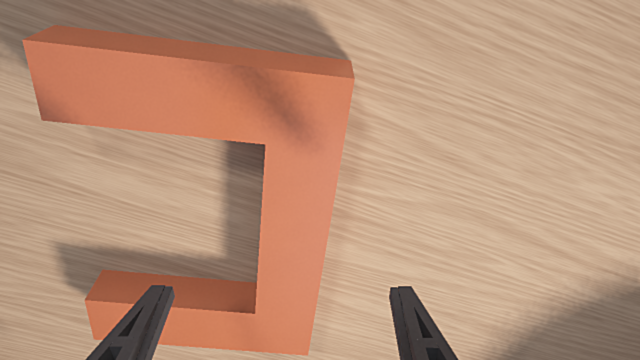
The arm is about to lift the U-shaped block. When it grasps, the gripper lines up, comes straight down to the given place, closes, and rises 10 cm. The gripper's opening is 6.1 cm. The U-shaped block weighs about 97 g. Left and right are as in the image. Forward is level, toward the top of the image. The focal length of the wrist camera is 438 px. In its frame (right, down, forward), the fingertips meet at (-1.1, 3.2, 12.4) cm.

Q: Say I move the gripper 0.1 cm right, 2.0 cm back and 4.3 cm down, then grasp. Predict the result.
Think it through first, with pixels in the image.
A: Open fingertips: (217, 245) and (373, 246)
Their height above the table: 0.7 cm
Way in: clear.
The fingers overlap it by 1.0 cm from their tips.
Width at the pads: 2.3 cm
Once gripped, the pads press on it about 5° from head-on.
Weight: about 97 g
Center of mass: (231, 222), 2.6 cm horizontally from the middle of where it's gripped
The pads can hold that.
Answer: It's held firmly, and lifts cleanly.

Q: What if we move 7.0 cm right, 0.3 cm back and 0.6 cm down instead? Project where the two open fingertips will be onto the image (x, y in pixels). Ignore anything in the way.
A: (415, 283) and (618, 284)

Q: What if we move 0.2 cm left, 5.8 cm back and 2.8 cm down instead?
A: (214, 340) and (363, 340)

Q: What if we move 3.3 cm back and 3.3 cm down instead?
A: (213, 288) and (370, 289)
